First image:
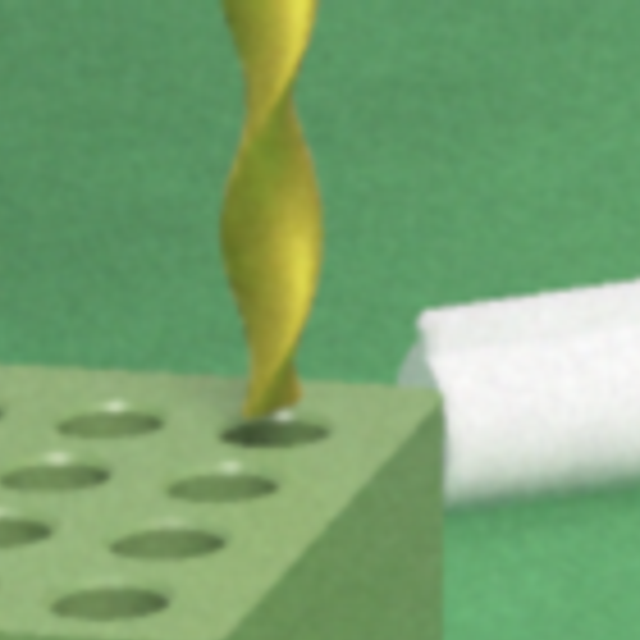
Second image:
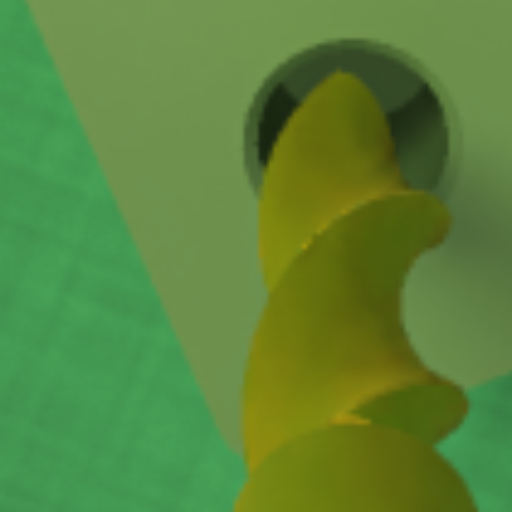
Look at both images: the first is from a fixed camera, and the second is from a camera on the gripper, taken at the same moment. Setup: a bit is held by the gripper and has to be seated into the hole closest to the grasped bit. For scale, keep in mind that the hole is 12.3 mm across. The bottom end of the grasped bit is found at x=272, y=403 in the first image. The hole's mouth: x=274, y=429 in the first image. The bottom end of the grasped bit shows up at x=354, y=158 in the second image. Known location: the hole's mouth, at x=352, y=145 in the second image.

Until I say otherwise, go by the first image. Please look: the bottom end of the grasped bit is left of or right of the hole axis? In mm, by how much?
left, 0.2 mm
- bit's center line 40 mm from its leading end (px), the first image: x=268, y=40
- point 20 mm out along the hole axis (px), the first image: x=272, y=251
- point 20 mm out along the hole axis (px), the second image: x=352, y=248
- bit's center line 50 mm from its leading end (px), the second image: x=355, y=471
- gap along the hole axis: 2.9 mm
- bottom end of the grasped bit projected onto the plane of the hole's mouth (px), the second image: x=354, y=144
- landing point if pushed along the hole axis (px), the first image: x=272, y=429
